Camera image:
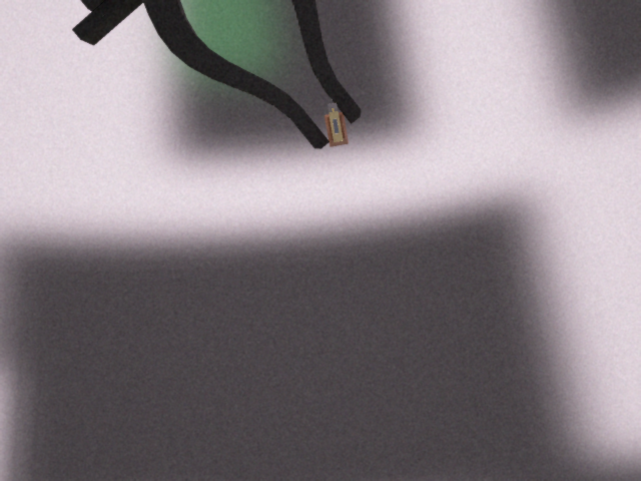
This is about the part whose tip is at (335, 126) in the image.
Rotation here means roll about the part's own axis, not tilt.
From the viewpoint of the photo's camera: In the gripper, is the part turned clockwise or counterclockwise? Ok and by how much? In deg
29.2° clockwise
